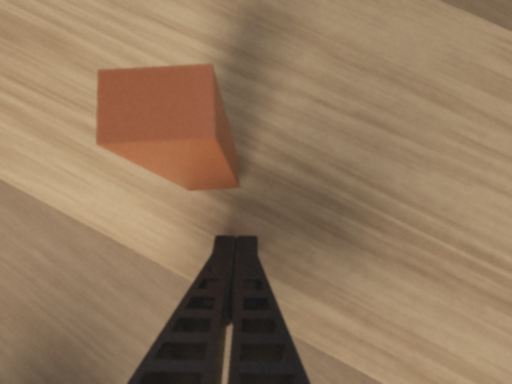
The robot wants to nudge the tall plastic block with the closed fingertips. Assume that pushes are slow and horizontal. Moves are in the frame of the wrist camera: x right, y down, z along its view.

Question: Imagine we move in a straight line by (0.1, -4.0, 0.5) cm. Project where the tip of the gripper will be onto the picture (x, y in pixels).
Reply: (238, 166)

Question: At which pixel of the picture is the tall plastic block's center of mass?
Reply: (196, 152)

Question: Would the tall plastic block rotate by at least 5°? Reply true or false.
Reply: true

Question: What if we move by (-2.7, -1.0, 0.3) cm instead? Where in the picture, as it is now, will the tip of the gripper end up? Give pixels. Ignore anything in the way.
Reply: (184, 224)

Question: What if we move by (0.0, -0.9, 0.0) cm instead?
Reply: (237, 228)
